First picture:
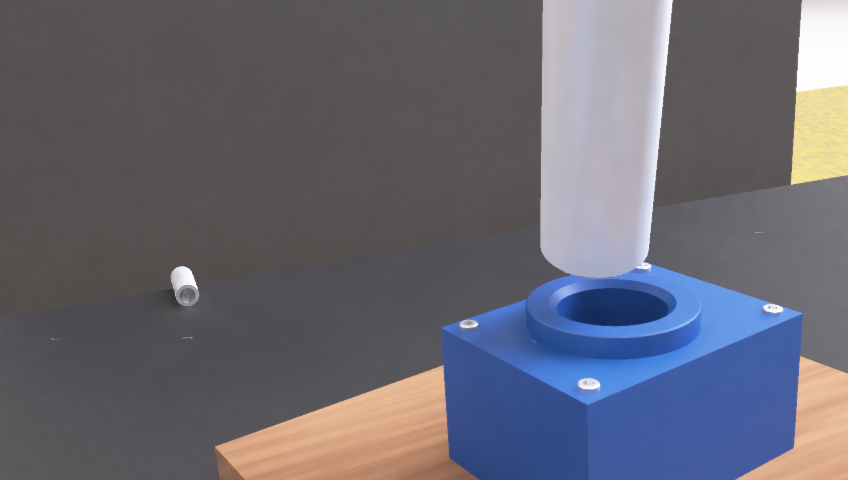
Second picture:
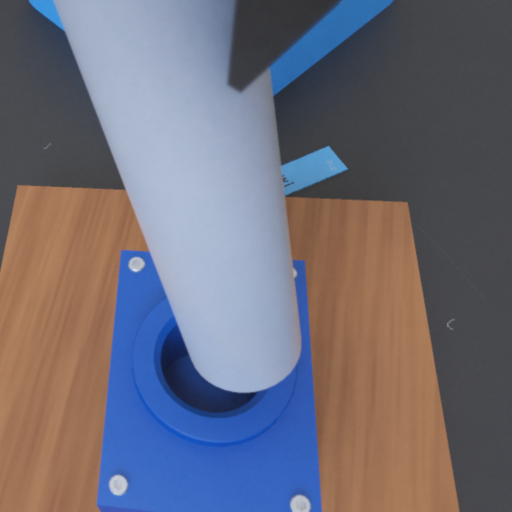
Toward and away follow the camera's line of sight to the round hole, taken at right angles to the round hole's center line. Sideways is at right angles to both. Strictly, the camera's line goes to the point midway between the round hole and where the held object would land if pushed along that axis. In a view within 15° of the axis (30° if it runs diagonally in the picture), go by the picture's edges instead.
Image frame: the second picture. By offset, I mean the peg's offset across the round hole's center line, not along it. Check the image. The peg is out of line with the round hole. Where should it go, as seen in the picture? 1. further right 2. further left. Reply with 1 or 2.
2
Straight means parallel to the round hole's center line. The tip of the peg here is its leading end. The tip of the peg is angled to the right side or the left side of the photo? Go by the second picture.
It is angled to the right side.
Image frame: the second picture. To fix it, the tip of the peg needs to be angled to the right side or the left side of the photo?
It needs to be angled to the left side.
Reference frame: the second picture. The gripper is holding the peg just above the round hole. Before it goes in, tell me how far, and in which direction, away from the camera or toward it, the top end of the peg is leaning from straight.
5 degrees, away from the camera
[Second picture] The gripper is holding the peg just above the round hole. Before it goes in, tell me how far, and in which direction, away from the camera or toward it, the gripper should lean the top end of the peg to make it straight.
5 degrees, toward the camera
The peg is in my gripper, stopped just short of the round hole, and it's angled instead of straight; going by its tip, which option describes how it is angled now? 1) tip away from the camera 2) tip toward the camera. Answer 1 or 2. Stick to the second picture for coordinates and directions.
2
